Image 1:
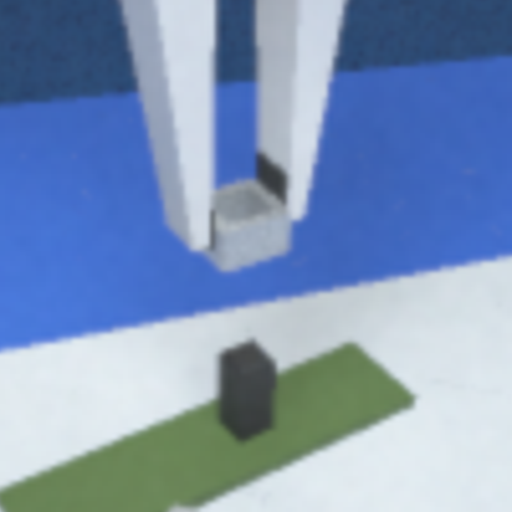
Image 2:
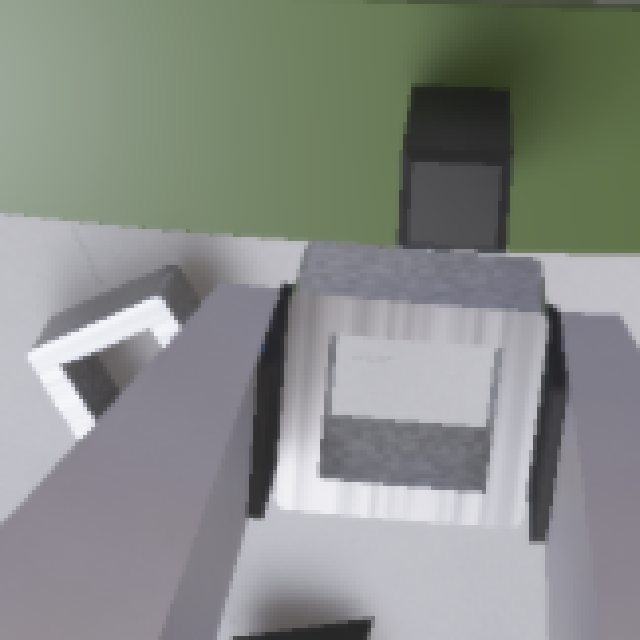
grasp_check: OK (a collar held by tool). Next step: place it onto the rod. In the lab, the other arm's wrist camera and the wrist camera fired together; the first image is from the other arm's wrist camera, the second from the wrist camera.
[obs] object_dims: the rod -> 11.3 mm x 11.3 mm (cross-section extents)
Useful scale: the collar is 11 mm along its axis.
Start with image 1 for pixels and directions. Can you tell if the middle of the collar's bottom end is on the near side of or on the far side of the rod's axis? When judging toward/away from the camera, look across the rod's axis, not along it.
Near side

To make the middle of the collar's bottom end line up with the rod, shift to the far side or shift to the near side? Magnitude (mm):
Far side, 1.6 mm

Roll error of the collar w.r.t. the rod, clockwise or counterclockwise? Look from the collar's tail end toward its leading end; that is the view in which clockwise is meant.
Clockwise

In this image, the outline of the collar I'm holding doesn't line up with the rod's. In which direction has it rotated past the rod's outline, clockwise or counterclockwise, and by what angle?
Clockwise, 2°.

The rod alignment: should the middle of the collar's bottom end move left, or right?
Right

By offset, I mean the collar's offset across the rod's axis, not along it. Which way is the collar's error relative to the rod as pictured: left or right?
Left

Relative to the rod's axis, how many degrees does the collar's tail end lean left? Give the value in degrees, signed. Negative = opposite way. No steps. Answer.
0

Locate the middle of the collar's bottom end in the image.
(238, 244)

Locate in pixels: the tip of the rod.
(246, 353)

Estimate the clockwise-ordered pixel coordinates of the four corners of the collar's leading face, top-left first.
(185, 236), (252, 216), (291, 251), (223, 274)

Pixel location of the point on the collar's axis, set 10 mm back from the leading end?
(238, 210)

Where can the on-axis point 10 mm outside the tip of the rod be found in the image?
(246, 323)

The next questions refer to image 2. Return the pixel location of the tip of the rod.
(454, 204)

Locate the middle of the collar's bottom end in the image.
(415, 353)

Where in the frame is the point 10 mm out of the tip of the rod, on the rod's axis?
(452, 240)

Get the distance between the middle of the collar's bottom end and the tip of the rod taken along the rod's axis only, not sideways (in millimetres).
35.6 mm

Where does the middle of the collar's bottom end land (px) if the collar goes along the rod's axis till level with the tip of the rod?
(429, 206)

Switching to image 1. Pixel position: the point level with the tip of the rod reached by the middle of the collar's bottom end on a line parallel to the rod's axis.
(238, 357)

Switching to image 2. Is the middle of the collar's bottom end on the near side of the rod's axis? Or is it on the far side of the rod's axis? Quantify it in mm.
Far side, 0.3 mm
